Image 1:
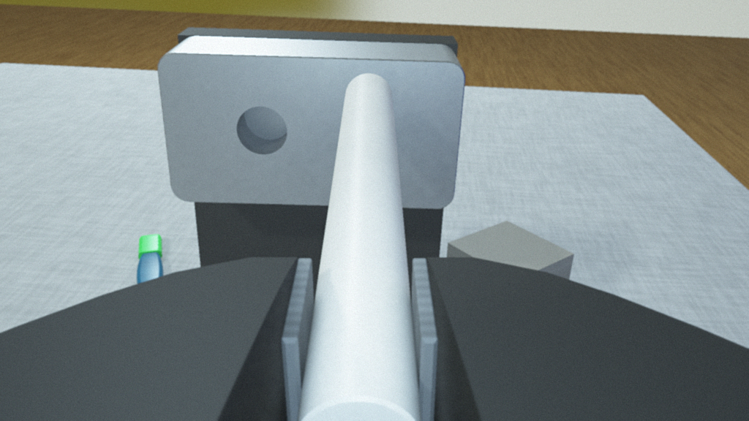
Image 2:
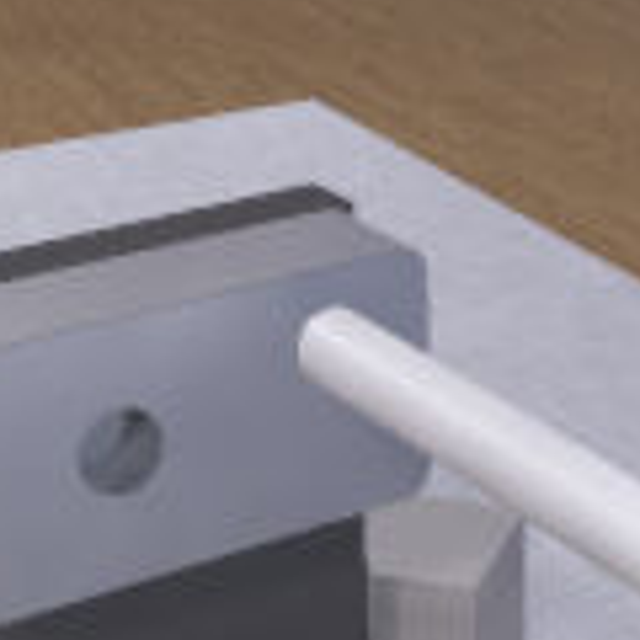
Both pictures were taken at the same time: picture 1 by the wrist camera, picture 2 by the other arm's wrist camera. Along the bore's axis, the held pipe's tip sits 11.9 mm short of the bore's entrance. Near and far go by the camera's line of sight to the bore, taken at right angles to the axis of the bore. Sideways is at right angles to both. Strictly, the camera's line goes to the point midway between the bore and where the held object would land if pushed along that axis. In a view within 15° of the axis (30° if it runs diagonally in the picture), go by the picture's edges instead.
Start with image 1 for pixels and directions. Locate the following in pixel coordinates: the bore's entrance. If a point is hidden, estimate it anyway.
[261, 130]

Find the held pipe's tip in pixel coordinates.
[368, 96]

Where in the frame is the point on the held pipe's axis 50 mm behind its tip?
[366, 183]

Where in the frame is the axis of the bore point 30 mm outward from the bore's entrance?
[239, 176]

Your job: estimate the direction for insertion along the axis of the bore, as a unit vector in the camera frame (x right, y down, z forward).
[0.00, -0.43, 0.90]

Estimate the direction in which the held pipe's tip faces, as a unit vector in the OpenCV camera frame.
[0.00, -0.43, 0.90]

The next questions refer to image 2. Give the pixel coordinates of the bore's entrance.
[121, 452]

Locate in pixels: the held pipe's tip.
[332, 345]

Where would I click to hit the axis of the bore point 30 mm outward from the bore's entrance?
[227, 537]

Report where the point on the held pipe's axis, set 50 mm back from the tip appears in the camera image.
[552, 482]

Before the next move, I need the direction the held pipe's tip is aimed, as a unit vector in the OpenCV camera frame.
[-0.57, -0.42, 0.71]

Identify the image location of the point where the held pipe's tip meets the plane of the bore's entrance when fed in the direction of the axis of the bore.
[287, 318]

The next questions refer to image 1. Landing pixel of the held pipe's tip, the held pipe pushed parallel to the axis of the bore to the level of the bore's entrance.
[369, 83]

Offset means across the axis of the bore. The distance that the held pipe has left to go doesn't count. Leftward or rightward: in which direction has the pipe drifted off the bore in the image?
Rightward

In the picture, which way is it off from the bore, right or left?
right

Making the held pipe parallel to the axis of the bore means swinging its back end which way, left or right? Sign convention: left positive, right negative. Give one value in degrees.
0

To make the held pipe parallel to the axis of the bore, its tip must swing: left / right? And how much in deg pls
0°

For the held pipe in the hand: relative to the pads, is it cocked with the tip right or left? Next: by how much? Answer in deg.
0°

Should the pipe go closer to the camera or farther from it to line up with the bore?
Farther

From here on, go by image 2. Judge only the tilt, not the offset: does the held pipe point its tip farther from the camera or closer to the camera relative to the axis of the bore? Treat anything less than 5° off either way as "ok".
ok
